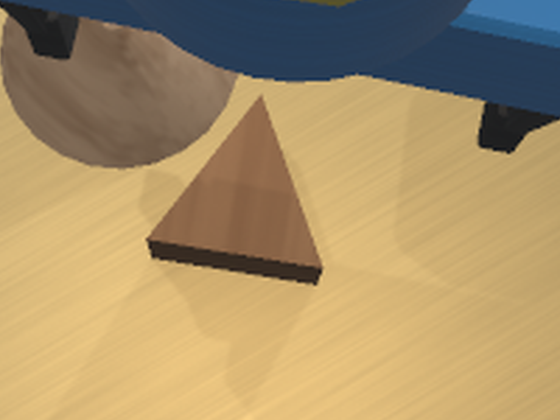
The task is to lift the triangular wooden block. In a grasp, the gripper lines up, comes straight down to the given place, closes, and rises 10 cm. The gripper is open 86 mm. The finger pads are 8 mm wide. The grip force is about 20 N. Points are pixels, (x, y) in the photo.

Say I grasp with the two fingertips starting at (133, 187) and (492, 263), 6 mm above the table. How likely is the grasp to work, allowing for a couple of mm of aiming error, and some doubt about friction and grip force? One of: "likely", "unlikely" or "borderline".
borderline
